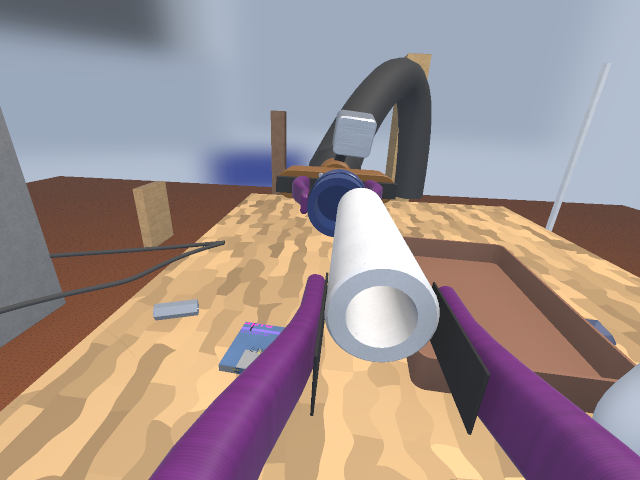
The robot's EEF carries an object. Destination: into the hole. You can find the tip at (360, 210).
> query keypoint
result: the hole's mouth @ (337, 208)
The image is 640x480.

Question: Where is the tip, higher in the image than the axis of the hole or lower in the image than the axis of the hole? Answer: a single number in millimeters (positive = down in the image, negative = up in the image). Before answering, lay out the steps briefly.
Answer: Tip at (360, 210), hole at (337, 208)
Gap along the axis ≈ 1.1 mm
Pushed straight in, it lands at (360, 210)
Its miss has a component of 1.5 px down in the image
Scale that way ≈ 1.38 px/mm
Offset = 1.5 / 1.38 = 1.1 mm
Final answer: 1.1

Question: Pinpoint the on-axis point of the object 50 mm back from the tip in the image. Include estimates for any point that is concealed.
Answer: (364, 231)

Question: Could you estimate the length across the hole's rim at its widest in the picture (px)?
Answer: 46 px

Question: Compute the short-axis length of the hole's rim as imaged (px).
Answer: 45 px

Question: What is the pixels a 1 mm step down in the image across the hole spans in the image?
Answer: 1.4

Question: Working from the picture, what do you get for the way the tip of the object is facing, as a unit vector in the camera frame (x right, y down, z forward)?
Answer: [0.08, -0.32, 0.94]

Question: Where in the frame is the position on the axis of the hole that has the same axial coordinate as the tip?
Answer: (337, 208)

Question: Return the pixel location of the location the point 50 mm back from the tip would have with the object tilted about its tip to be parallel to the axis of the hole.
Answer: (364, 231)
